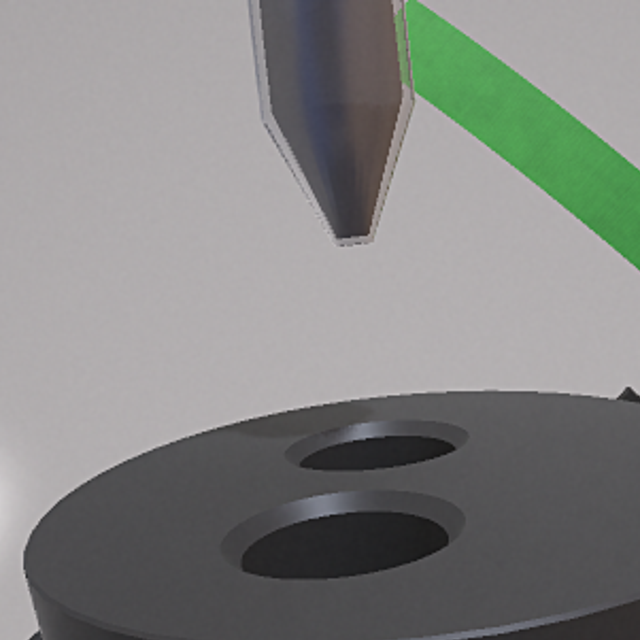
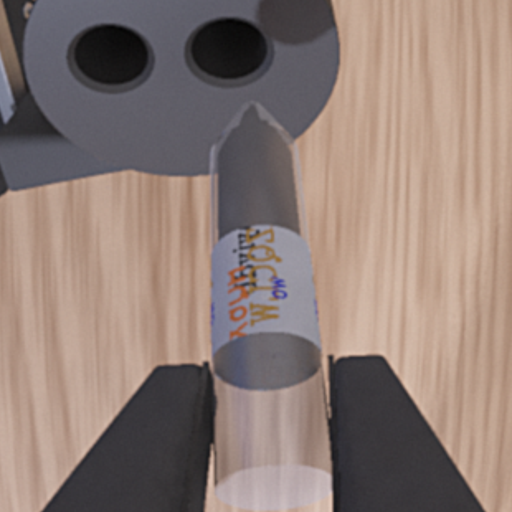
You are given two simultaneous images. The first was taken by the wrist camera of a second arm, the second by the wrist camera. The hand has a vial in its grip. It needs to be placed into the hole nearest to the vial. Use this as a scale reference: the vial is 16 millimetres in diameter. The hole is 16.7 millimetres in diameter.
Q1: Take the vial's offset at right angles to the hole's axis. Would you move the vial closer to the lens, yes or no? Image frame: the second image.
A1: No
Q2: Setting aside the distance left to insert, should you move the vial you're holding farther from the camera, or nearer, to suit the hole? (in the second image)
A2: Farther
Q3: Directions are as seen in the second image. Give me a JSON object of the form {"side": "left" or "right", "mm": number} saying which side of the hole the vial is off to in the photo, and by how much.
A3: {"side": "right", "mm": 5}
